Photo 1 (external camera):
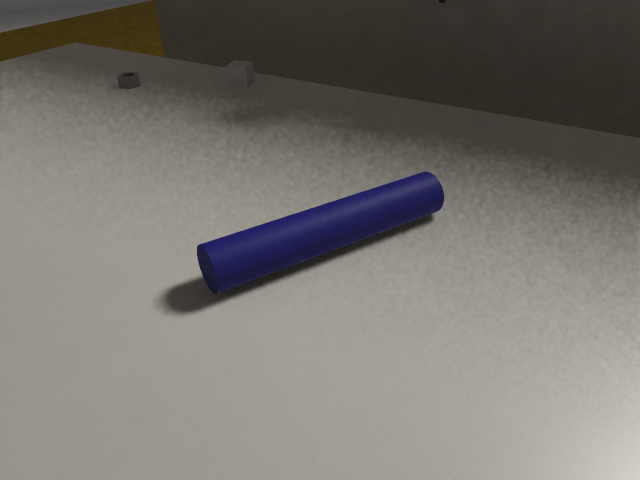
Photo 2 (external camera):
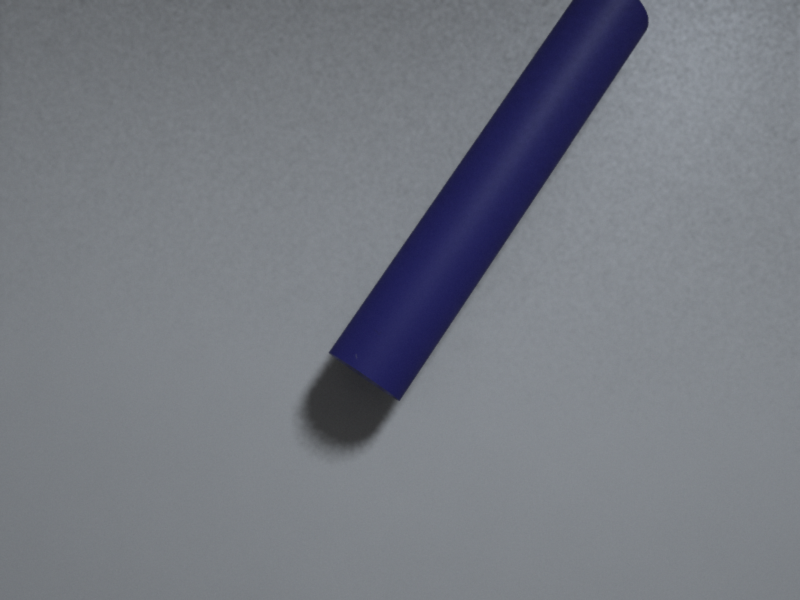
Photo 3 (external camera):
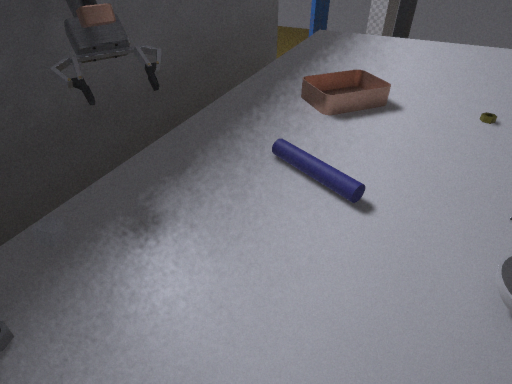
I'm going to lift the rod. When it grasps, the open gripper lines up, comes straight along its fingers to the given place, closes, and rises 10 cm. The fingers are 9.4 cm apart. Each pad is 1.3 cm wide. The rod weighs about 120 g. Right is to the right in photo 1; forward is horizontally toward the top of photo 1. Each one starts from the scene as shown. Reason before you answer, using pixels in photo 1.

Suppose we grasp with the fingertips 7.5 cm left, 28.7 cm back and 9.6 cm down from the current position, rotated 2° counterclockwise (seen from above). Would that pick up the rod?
Open fingertips: (305, 186) and (384, 244)
Their height above the table: 2.3 cm
Way in: clear.
The fingers overlap it by 2.1 cm from their tips.
Width at the pads: 3.0 cm
Once gripped, the pads press on it about 5° from head-on.
Weight: about 120 g
Center of mass: (329, 226)
The pads can hold that.
Answer: Yes

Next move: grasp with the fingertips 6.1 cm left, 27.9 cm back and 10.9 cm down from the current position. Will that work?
Open fingertips: (326, 196) and (401, 255)
Their height above the table: 1.0 cm
Way in: clear.
The fingers overlap it by 4.1 cm from their tips.
Width at the pads: 3.1 cm
Once gripped, the pads press on it head-on.
Weight: about 120 g
Center of mass: (329, 226)
The pads can hold that.
Answer: Yes.

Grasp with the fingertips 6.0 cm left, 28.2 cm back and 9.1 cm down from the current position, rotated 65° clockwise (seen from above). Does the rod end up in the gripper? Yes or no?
Open fingertips: (324, 233) and (395, 176)
Their height above the table: 2.8 cm
Way in: a finger hits the rod at (415, 177).
Answer: No

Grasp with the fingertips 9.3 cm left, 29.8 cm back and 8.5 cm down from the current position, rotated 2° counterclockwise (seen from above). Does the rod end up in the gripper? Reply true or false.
Open fingertips: (279, 181) and (356, 240)
Their height above the table: 3.4 cm
Way in: clear.
The fingers overlap it by 0.4 cm from their tips.
They meet a corner or a slope.
That's too steep for friction to hold.
Answer: false
